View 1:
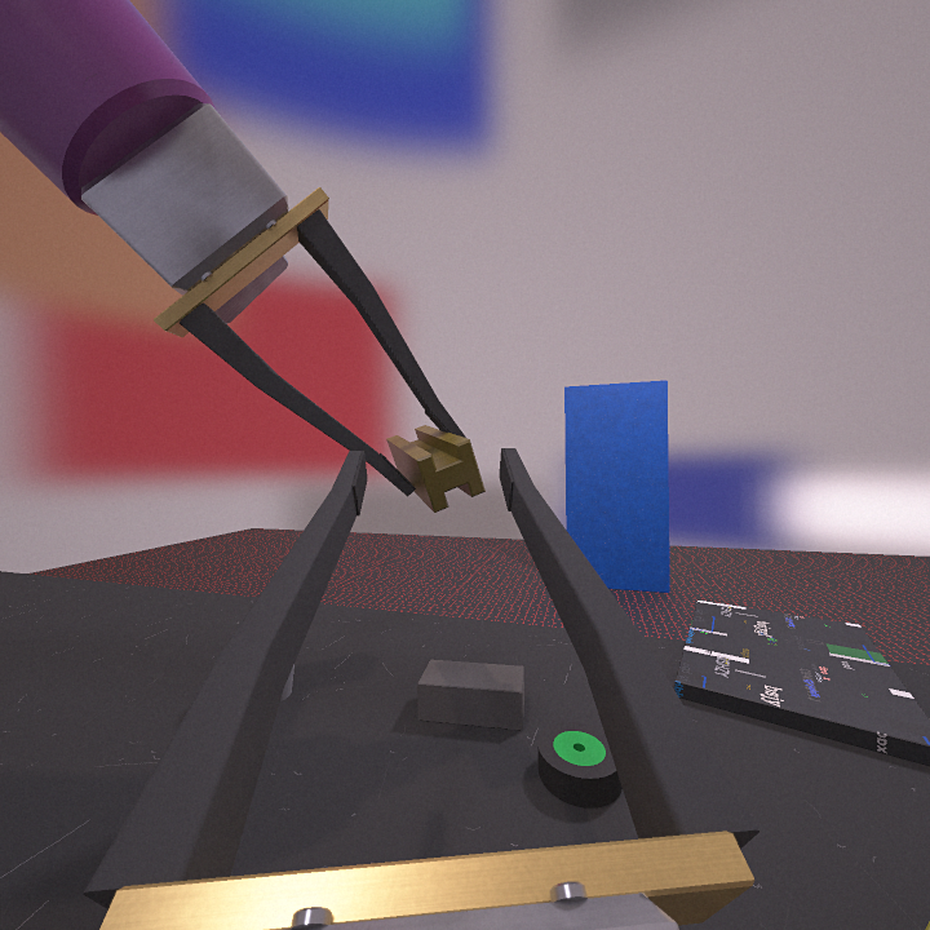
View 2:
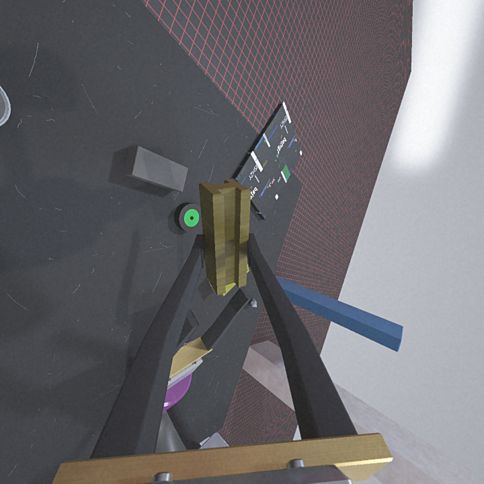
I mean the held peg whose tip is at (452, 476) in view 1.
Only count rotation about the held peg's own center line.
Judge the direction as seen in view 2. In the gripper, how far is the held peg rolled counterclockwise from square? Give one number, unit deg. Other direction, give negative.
24

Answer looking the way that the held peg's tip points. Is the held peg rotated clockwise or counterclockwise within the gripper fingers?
Counterclockwise

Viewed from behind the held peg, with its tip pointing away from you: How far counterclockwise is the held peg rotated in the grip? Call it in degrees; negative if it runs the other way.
24
